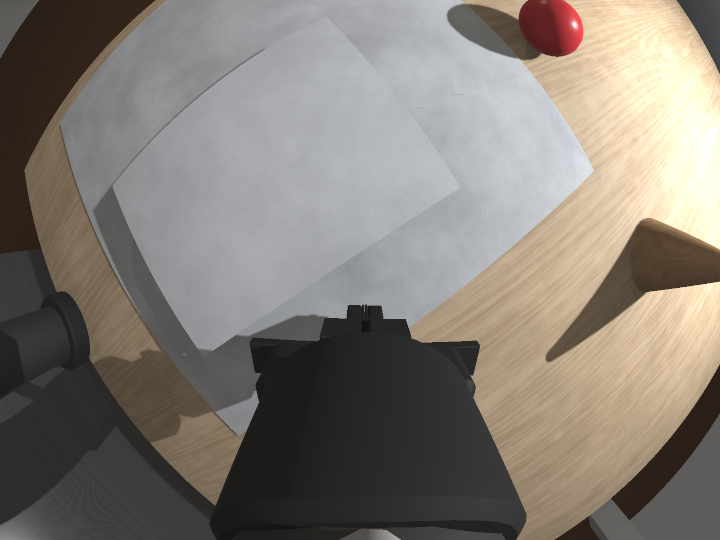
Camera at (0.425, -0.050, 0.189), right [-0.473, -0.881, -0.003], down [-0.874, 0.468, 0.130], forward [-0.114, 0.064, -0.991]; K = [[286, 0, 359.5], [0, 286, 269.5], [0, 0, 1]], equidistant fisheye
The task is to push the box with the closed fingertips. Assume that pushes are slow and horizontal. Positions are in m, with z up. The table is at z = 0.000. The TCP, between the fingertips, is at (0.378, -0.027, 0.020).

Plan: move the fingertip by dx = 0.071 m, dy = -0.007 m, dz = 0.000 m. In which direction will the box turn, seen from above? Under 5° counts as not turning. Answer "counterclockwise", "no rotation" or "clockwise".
counterclockwise
